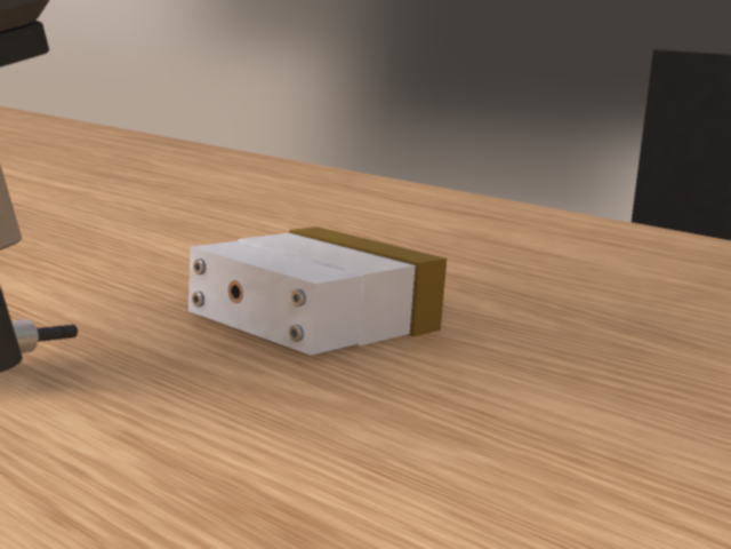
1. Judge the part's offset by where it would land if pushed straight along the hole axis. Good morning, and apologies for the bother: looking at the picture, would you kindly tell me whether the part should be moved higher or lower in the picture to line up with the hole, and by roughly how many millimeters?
Higher, by 3 mm
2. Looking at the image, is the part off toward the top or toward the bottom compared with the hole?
It's off toward the bottom of the image.
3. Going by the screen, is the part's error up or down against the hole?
The error is down on the screen.
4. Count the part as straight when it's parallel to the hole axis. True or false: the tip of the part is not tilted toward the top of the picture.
True
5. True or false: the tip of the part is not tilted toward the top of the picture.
True
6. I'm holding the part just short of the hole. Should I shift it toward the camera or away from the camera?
I should shift it toward the camera.
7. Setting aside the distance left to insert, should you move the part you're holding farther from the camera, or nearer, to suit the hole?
Nearer
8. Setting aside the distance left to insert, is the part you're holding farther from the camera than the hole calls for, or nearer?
Farther
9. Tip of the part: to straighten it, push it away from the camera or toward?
Toward
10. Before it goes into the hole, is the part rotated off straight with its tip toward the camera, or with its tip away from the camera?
It's rotated with its tip away from the camera.
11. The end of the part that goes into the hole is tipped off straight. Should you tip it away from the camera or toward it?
toward
